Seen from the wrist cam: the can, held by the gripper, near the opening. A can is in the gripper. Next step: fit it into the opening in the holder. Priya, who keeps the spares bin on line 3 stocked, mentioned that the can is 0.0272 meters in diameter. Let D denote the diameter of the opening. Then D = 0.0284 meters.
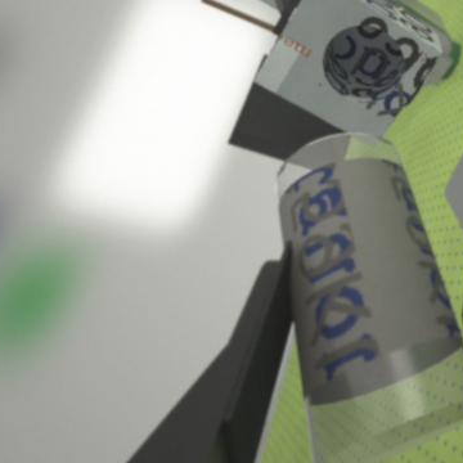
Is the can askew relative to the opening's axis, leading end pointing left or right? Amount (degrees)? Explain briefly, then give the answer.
Leading end at [338, 165]
50 mm back along its center line: [400, 422]
If it were straight, that would be at [283, 379]
The difference has a component of 136.8 px right
At about 7.12 px/mm, that's 136.8 / 7.12 = 19.2 mm
Its back end leans asin(19.2 / 50) = 23° that way, so its leading end points left
Answer: 23 degrees left
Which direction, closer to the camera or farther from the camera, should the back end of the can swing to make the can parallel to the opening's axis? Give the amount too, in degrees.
21 degrees closer
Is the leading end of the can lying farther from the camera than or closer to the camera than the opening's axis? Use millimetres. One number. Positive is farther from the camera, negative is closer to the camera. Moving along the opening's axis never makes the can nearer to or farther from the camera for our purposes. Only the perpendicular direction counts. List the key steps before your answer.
Leading end at [338, 165], opening at [364, 65]
Gap along the axis ≈ 63.0 mm
Pushed straight in, it lands at [362, 72]
Its miss has a component of 7.4 px farther from the camera
Scale that way ≈ 2.68 px/mm
Offset = 7.4 / 2.68 = 2.8 mm
Answer: 2.8
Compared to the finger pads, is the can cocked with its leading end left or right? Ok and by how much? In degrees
18 degrees left
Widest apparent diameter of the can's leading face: 107 px
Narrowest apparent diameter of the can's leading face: 57 px
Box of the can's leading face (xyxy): [284, 133, 388, 194]
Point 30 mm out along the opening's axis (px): [355, 98]
